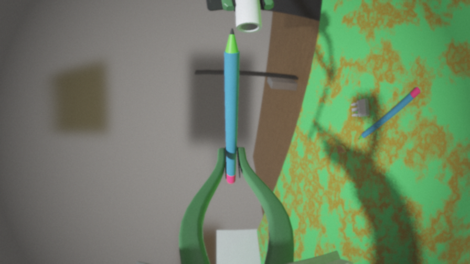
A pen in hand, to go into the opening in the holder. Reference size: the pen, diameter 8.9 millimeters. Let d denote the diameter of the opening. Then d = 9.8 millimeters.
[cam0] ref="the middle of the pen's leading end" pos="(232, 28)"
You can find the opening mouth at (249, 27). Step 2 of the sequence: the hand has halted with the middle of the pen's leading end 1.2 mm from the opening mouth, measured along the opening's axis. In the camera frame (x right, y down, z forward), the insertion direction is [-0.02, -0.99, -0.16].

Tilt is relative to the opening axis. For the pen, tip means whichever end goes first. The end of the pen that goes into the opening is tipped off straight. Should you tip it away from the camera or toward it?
away
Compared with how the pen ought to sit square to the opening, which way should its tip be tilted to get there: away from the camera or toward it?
Away from the camera
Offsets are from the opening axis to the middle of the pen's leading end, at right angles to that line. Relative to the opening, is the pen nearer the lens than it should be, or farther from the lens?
Nearer
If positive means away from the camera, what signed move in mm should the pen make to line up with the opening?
+2 mm
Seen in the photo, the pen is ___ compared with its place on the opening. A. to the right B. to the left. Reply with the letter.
B
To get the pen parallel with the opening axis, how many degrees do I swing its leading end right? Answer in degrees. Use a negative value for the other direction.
-3
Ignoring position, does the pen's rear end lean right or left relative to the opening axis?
Left
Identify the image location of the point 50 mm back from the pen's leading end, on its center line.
(231, 103)
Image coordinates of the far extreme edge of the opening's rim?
(248, 31)
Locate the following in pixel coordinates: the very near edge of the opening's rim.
(249, 23)
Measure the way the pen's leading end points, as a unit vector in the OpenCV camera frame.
[0.01, -0.74, -0.67]
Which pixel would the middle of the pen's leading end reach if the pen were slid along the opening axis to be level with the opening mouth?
(232, 26)
